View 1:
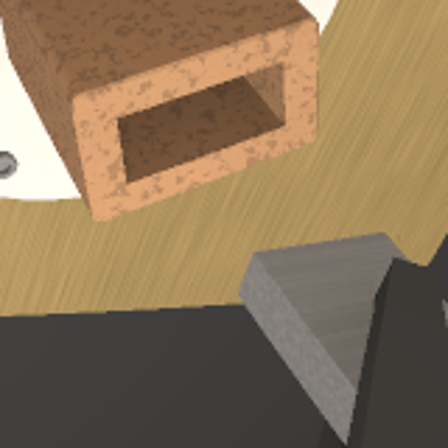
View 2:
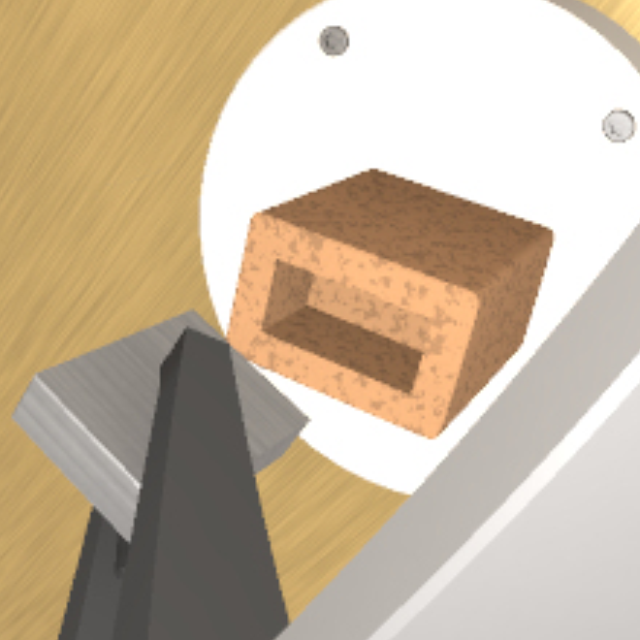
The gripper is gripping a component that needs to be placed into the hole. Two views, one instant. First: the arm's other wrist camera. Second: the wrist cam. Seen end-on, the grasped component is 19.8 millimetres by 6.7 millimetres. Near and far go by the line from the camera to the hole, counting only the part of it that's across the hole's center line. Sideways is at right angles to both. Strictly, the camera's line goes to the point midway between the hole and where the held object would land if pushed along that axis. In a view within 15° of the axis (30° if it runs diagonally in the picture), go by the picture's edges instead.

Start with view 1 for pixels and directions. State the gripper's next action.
Twist the component 21° counterclockwise, as seen from its tail end. Then guide it straight in.
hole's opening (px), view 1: (205, 122)
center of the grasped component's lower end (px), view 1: (312, 260)
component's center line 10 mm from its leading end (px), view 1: (356, 317)
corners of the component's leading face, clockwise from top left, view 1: (252, 250), (383, 230), (365, 269), (236, 292)
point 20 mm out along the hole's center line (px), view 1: (273, 214)
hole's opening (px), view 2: (343, 326)
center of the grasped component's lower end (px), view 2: (238, 381)
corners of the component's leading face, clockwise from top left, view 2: (194, 308), (311, 418), (283, 455), (169, 346)
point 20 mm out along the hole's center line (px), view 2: (275, 370)
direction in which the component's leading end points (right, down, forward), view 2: [0.55, -0.11, 0.83]
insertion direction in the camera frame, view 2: [0.54, -0.14, 0.83]
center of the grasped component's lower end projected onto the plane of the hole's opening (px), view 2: (339, 318)
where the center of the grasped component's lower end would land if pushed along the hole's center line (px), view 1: (210, 126)
